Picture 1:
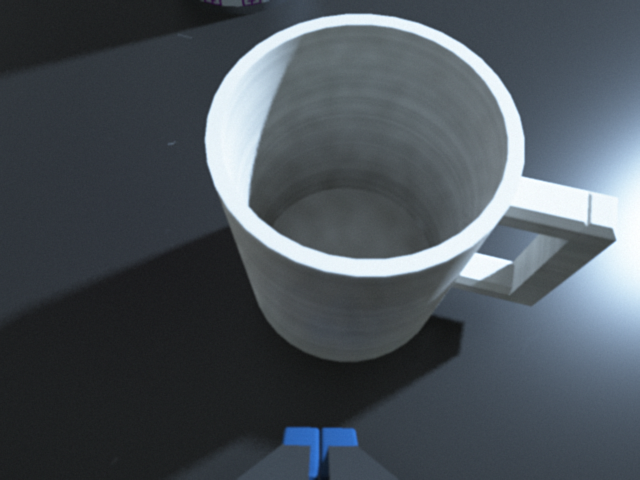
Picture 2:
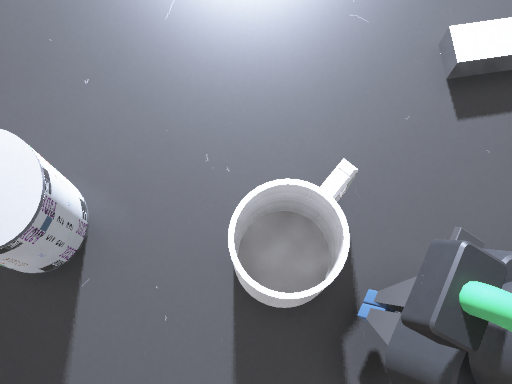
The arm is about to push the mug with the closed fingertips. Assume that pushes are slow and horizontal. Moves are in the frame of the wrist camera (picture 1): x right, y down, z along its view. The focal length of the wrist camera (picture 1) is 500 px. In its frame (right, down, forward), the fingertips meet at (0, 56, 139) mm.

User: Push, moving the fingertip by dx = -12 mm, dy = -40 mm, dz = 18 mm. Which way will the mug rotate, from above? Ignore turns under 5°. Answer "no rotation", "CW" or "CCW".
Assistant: CW

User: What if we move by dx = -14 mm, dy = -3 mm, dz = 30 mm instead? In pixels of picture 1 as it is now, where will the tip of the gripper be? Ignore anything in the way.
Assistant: (278, 396)

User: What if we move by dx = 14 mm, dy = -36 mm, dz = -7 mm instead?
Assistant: (371, 317)

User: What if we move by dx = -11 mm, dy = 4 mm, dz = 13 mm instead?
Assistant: (283, 438)
